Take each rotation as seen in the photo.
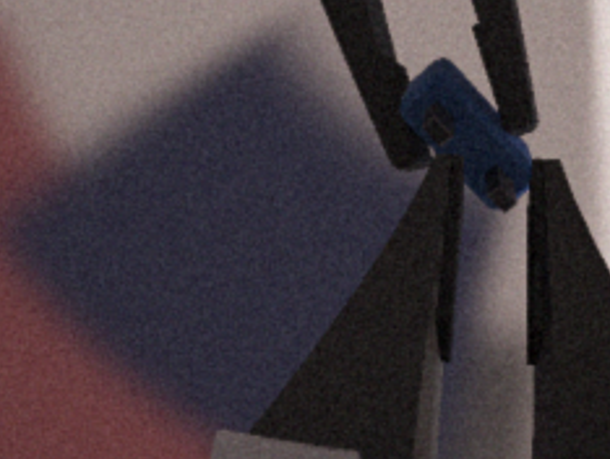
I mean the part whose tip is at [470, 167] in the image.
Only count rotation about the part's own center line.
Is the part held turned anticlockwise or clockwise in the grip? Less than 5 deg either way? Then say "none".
anticlockwise
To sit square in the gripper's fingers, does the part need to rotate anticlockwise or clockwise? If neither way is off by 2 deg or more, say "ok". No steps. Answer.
clockwise
